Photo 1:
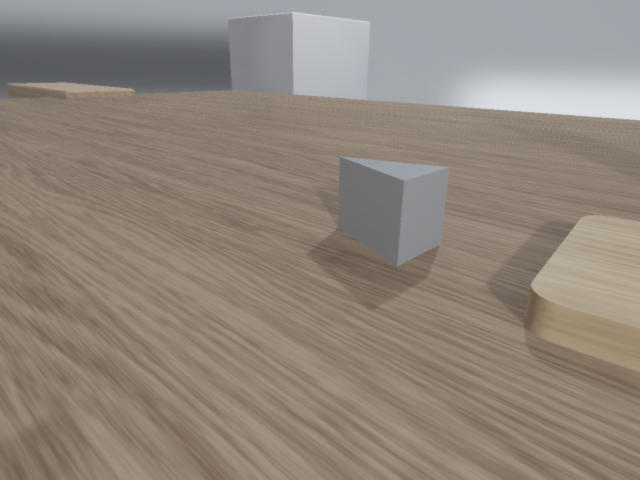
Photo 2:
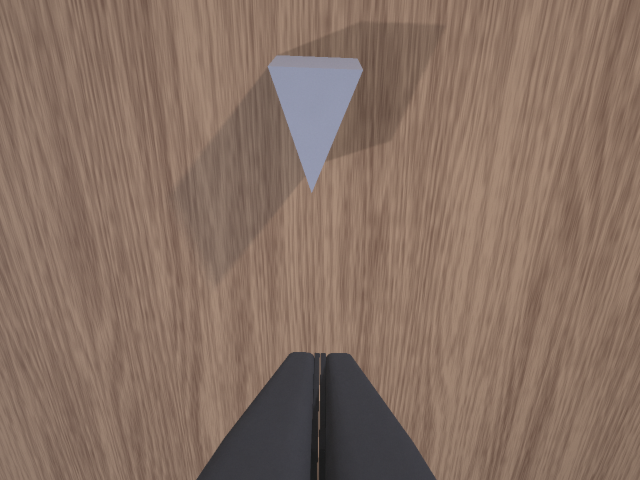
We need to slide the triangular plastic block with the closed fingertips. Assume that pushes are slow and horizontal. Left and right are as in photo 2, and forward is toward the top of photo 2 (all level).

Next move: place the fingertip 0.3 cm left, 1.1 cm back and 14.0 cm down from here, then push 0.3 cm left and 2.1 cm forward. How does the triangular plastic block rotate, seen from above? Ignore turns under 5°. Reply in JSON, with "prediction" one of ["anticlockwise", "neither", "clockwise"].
{"prediction": "neither"}
